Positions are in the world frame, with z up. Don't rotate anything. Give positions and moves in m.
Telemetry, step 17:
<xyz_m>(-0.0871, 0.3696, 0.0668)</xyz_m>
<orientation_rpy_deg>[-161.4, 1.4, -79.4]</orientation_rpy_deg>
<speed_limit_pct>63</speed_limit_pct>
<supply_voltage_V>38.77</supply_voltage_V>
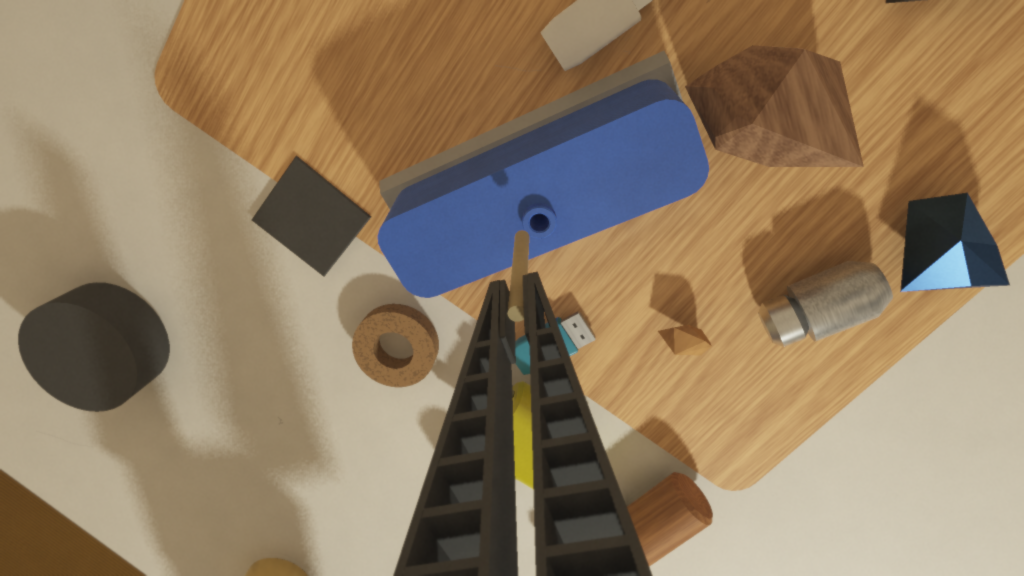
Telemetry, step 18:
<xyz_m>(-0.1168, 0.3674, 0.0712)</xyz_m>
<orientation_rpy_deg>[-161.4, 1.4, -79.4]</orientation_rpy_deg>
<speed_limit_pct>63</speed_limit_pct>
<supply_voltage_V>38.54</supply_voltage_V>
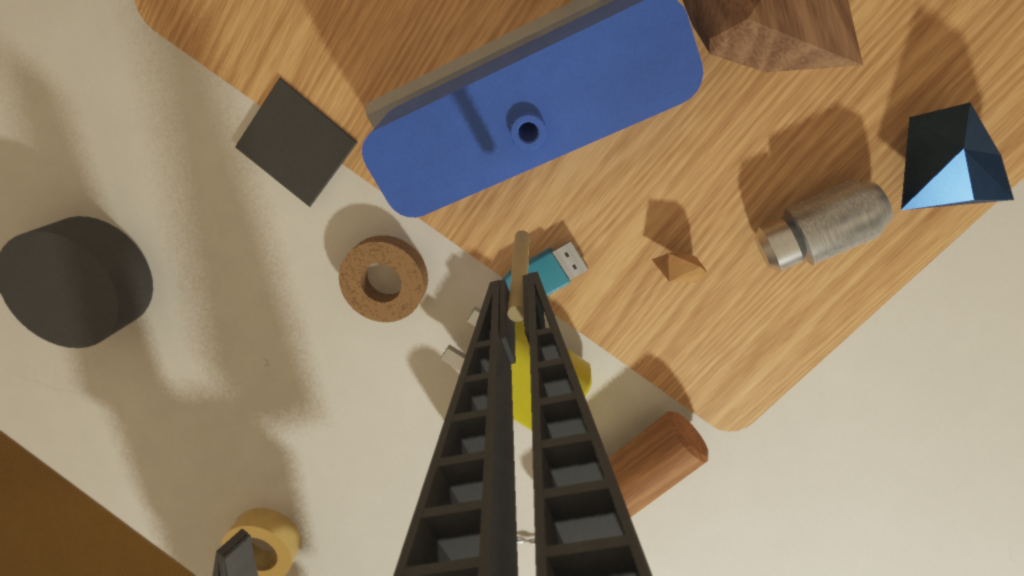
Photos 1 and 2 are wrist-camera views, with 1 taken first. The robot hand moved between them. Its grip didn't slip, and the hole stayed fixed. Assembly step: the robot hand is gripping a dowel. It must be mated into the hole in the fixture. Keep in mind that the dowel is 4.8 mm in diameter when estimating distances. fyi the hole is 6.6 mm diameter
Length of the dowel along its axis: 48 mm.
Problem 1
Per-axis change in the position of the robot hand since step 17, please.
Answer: (-0.0297, -0.0022, 0.0044)
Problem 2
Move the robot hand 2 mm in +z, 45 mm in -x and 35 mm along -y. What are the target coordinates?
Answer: (-0.1618, 0.3324, 0.0732)
